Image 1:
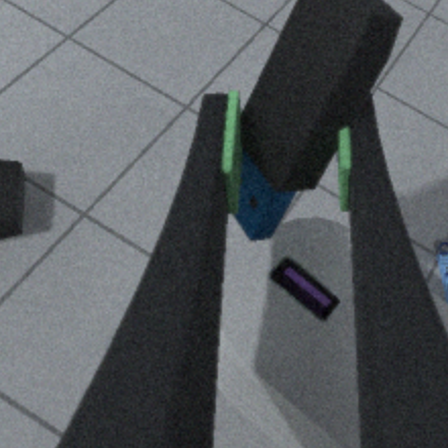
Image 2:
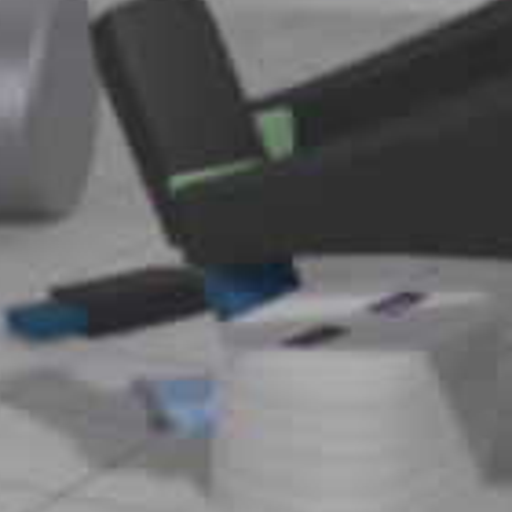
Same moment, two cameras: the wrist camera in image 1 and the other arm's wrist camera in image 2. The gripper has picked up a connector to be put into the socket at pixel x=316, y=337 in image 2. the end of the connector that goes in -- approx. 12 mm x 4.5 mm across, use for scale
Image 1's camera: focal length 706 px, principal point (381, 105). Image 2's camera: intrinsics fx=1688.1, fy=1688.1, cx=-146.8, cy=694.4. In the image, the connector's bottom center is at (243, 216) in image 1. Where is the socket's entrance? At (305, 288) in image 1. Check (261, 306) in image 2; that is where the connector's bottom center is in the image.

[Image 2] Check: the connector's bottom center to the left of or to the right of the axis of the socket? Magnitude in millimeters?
7.8 mm left
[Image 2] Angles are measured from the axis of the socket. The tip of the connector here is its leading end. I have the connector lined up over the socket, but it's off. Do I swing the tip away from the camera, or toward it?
Away from the camera.
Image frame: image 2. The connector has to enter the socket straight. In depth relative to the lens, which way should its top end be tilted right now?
Toward the lens
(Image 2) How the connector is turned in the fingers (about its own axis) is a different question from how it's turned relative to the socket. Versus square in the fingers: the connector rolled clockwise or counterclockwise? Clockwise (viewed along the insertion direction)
counterclockwise
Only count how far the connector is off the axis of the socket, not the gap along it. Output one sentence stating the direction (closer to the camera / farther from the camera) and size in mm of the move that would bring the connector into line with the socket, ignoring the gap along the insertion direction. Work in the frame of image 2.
Move it 12.7 mm farther from the camera.
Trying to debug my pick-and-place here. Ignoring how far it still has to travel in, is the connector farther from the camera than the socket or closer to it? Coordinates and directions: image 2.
Closer
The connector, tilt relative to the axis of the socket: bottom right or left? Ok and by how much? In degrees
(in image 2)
25° right
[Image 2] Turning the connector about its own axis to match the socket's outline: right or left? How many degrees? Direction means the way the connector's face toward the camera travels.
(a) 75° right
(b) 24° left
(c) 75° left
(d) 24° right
d
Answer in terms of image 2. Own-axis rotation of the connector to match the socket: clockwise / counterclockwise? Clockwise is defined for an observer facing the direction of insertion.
counterclockwise
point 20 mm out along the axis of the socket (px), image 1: (325, 238)
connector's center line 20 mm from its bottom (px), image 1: (292, 123)
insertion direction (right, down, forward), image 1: [-0.24, 0.59, 0.77]
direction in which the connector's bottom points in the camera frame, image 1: [-0.46, 0.80, 0.39]
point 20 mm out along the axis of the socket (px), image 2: (325, 197)
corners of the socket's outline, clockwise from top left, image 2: (276, 345), (324, 324), (354, 330), (306, 350)
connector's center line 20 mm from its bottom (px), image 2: (206, 170)
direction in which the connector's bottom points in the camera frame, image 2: [0.40, 0.91, 0.11]
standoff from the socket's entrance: 8.0 mm
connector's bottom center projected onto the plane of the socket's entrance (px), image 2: (258, 363)
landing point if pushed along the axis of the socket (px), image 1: (239, 237)
